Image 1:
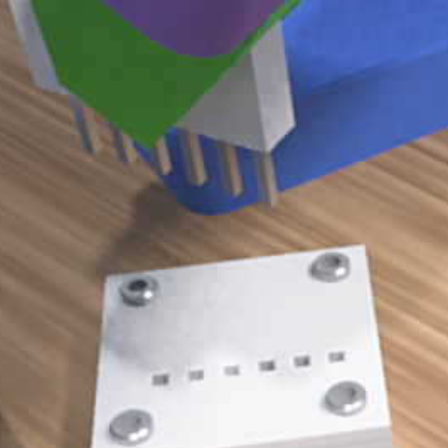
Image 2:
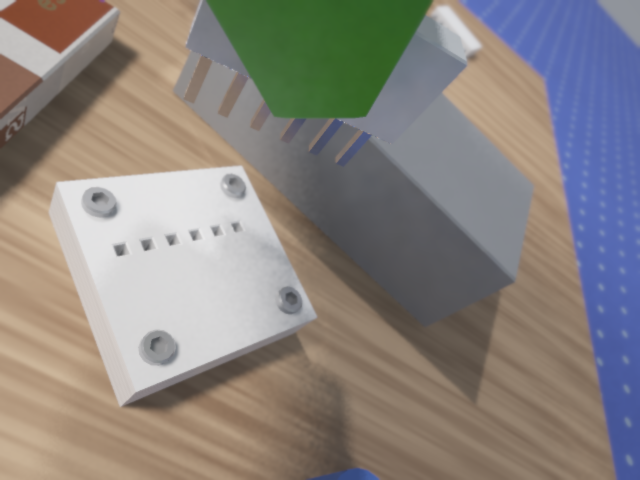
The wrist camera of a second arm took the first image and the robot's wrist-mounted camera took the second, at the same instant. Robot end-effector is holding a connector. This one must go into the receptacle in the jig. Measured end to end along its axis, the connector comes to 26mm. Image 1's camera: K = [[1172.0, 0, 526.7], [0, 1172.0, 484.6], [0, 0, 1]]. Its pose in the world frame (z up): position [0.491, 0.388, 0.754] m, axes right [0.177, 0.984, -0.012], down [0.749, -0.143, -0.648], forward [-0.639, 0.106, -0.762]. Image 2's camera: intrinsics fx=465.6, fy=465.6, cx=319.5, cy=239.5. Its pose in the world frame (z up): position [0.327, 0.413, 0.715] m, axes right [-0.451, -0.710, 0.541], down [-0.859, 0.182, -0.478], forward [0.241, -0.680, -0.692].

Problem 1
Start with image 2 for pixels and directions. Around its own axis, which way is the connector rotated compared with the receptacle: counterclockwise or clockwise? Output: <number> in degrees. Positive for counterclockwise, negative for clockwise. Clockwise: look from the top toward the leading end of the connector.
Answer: -33

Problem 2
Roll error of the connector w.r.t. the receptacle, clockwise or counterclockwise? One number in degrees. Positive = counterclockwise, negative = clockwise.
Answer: -33

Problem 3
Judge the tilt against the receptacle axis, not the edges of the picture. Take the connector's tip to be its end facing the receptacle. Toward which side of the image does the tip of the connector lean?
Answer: Right

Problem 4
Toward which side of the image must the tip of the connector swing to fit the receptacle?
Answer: Left

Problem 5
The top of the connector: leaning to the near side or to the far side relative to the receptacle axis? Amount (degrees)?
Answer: 1 degree to the near side

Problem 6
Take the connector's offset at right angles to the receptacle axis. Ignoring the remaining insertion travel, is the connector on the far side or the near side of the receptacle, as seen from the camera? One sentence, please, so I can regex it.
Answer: It is on the far side.

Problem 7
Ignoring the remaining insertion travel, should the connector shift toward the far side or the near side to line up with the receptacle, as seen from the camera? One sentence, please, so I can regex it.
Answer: It should shift toward the near side.
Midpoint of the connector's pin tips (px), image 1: (179, 175)
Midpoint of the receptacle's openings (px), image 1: (247, 366)
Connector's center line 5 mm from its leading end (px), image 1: (171, 140)
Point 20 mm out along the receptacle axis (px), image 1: (218, 257)
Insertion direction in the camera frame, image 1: [0.01, 0.65, 0.76]
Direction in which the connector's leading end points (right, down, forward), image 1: [-0.03, 0.64, 0.77]
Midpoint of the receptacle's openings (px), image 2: (185, 236)
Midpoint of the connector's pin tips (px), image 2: (269, 132)
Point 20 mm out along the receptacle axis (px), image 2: (225, 180)
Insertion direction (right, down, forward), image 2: [-0.54, 0.48, 0.69]
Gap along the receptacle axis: 33 mm
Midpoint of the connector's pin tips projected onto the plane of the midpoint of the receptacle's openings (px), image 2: (194, 235)
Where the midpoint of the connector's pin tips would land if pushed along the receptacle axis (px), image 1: (233, 368)
